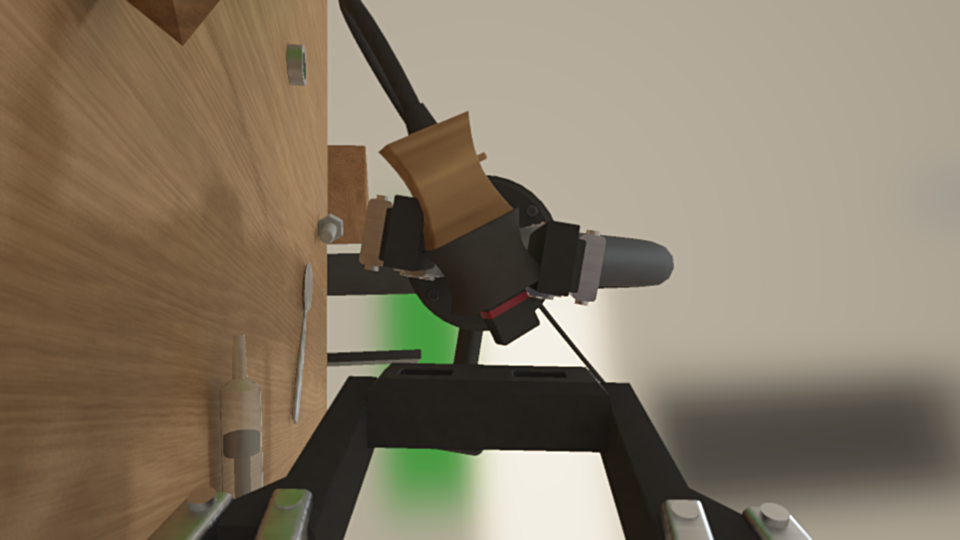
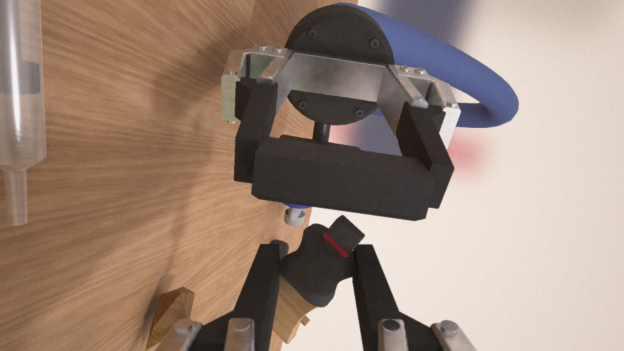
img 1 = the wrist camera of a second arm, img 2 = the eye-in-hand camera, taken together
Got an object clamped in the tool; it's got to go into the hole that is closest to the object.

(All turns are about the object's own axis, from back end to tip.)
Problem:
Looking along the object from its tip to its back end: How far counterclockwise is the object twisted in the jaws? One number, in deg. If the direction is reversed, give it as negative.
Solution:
-29
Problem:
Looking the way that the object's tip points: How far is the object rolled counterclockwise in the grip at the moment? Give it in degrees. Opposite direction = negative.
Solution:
29
